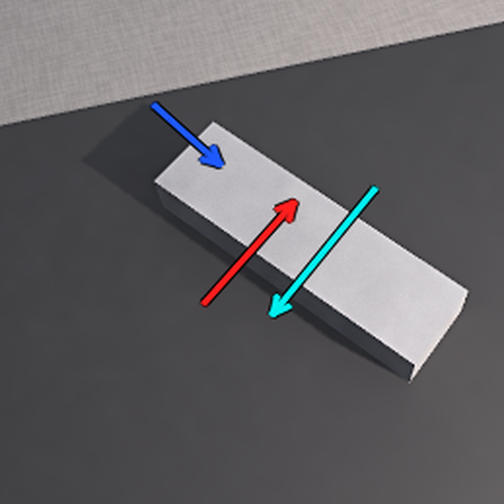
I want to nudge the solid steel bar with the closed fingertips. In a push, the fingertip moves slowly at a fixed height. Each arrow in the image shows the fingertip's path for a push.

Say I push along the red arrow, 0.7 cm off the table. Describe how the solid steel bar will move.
It slides, and turns clockwise by about 30° (seen from above).
